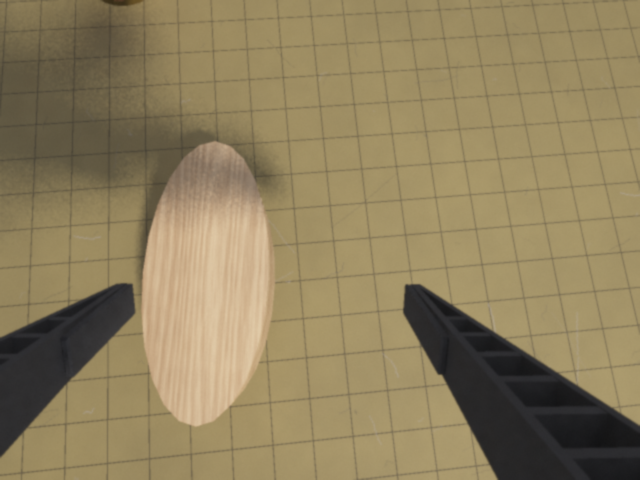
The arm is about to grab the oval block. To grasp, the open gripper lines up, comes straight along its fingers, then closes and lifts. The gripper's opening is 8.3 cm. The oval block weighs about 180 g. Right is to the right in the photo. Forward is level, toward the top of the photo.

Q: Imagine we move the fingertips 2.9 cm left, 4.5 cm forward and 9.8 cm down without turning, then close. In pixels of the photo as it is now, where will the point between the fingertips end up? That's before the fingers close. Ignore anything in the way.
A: (234, 226)

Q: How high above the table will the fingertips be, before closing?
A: 2.0 cm

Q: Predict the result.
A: It's held firmly, and lifts cleanly.
